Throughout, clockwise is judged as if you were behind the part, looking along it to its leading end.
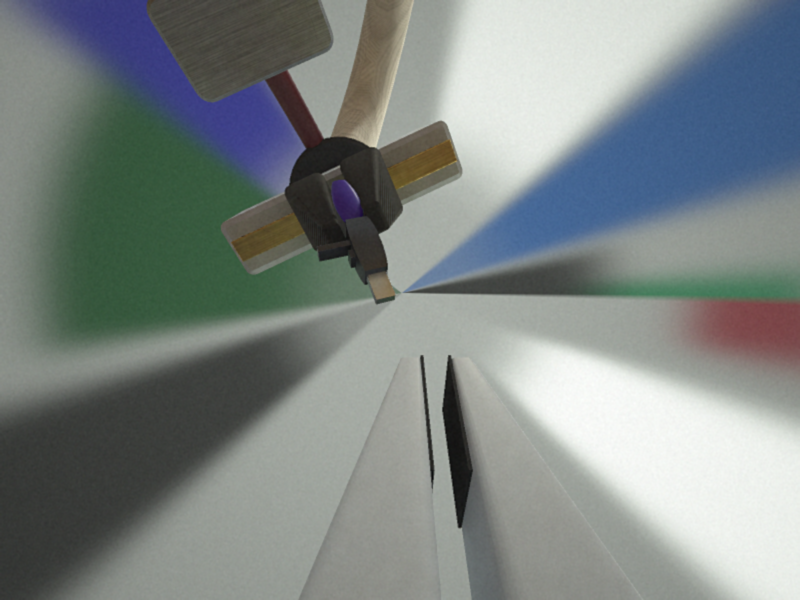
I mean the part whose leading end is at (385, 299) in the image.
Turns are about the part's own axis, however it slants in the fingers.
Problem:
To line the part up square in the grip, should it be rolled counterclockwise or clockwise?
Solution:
Clockwise

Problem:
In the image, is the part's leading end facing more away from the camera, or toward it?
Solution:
Toward
